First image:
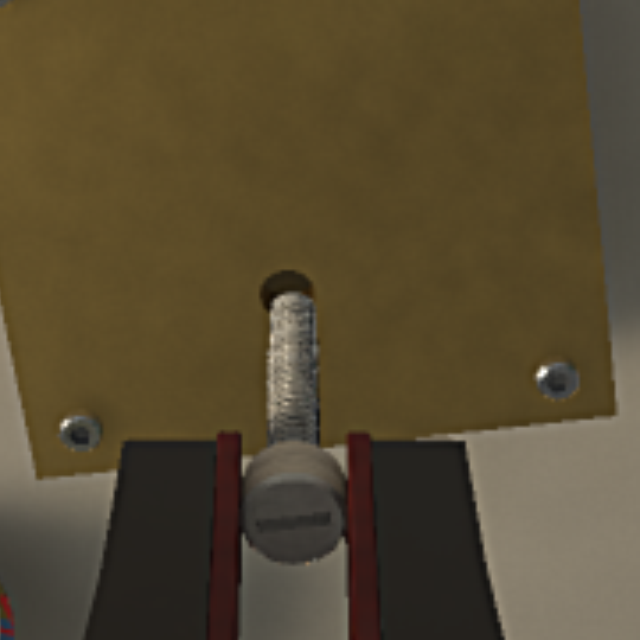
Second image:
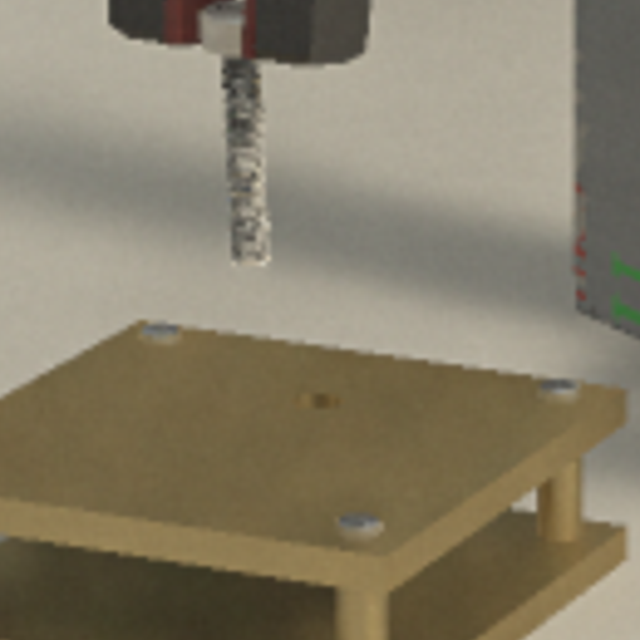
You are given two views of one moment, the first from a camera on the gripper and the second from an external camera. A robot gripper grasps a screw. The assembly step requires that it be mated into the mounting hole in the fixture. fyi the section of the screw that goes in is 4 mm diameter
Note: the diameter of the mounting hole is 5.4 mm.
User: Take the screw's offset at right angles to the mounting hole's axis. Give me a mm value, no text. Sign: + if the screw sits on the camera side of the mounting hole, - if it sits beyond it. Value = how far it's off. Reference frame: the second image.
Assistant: 8.0
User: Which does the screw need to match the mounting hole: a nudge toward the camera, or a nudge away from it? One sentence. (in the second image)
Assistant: It needs a nudge away from the camera.
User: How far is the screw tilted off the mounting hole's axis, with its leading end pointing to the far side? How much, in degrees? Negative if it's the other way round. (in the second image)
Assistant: 1
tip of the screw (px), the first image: (293,311)
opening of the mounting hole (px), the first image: (287,294)
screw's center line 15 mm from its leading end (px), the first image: (293,426)
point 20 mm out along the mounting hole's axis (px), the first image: (286,434)
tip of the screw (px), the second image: (251,259)
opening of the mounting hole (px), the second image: (317,401)
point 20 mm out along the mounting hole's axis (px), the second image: (311,212)
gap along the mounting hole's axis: 17.4 mm
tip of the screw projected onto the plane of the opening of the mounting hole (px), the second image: (257,425)
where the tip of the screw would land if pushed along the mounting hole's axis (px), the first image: (293,201)
